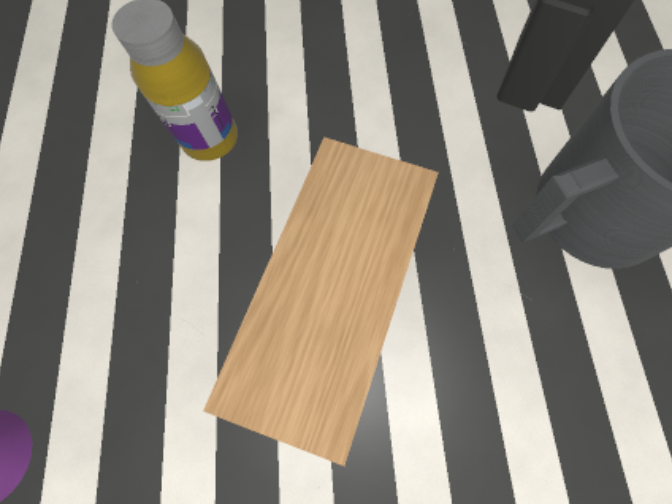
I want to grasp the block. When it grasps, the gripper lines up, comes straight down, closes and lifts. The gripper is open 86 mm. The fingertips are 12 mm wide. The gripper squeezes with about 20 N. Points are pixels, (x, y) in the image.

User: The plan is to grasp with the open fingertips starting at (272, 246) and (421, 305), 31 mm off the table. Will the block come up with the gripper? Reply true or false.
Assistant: true
